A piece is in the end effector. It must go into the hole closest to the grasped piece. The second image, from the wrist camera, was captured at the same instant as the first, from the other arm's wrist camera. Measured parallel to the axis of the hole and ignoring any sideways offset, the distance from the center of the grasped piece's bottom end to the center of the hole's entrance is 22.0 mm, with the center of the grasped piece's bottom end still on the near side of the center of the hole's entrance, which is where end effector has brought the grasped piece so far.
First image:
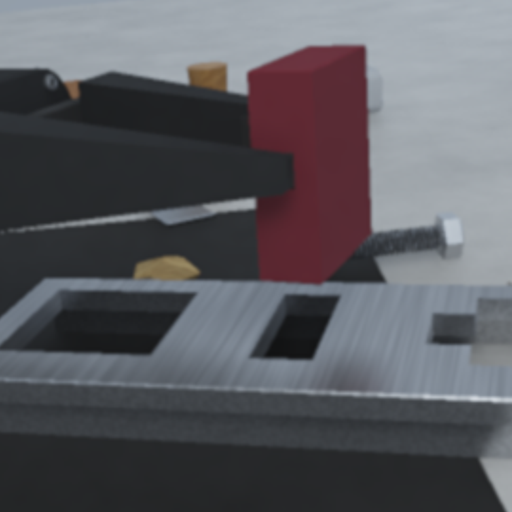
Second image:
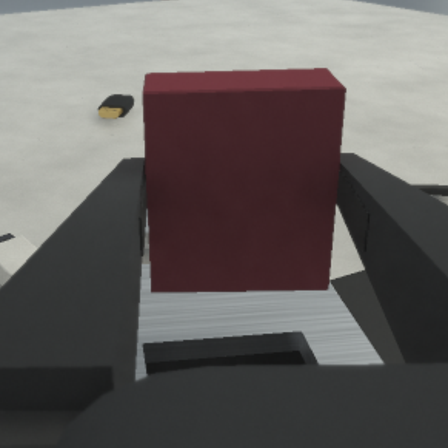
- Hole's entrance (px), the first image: (297, 324)
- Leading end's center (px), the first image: (319, 257)
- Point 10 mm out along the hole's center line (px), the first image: (295, 292)
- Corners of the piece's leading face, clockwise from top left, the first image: (262, 281), (318, 232), (370, 235), (321, 285)
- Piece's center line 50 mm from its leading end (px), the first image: (310, 77)
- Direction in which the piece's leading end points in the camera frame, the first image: [0.07, 0.94, 0.32]
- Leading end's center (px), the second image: (236, 274)
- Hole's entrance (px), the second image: (230, 358)
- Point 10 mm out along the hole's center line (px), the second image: (232, 329)
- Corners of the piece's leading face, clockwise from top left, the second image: (154, 259), (312, 256), (326, 290), (153, 293)
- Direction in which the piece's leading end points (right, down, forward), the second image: [0.03, 0.92, 0.38]
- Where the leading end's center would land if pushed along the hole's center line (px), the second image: (232, 338)
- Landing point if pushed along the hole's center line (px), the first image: (323, 328)
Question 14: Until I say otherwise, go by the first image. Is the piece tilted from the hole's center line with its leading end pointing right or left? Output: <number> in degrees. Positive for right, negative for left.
-1
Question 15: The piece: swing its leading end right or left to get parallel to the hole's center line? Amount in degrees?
Right, 1 degree
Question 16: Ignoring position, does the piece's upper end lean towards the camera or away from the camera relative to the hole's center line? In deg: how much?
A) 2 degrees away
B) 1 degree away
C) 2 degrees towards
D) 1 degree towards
A
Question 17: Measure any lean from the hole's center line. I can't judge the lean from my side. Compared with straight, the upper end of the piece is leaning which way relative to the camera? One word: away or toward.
away
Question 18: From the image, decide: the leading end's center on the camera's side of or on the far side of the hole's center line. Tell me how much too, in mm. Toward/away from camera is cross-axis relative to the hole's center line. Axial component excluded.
Camera's side, 4 mm
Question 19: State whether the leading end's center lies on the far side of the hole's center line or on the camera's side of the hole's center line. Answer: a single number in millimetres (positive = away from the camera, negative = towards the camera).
-4
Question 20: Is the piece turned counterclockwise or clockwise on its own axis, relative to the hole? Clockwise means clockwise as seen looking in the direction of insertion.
Clockwise
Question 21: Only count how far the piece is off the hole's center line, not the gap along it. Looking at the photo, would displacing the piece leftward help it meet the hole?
Yes
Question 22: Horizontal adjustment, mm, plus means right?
-7 mm
